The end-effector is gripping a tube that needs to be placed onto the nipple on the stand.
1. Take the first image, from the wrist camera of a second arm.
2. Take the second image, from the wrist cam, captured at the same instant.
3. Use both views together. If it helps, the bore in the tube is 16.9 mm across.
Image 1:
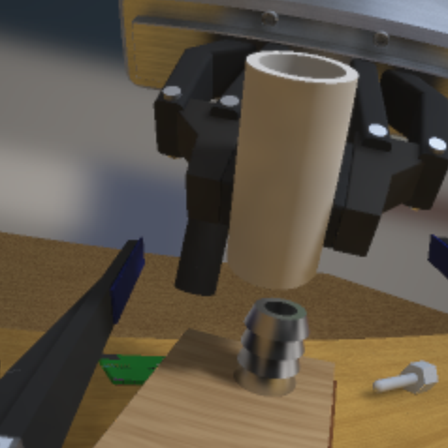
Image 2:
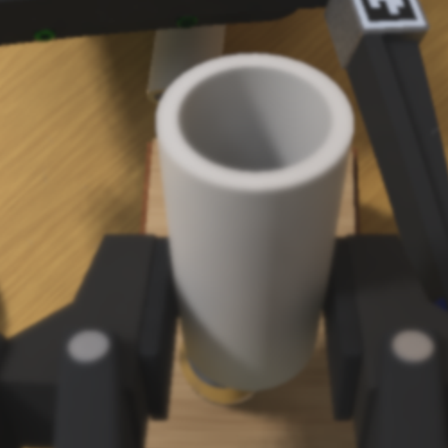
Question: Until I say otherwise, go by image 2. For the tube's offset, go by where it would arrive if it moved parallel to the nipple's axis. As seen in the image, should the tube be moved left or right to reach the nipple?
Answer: Left
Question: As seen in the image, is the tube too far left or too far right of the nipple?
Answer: Too far right
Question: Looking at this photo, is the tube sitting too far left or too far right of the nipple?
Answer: It's sitting too far right.
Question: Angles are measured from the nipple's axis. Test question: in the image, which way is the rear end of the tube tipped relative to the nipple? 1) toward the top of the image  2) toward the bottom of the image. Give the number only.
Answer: 1
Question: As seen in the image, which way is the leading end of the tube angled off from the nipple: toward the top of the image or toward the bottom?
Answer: bottom
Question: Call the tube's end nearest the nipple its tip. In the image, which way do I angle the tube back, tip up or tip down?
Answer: Tip up
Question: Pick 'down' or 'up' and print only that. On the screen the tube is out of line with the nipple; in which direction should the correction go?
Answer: down
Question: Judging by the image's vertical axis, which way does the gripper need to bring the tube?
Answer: Down
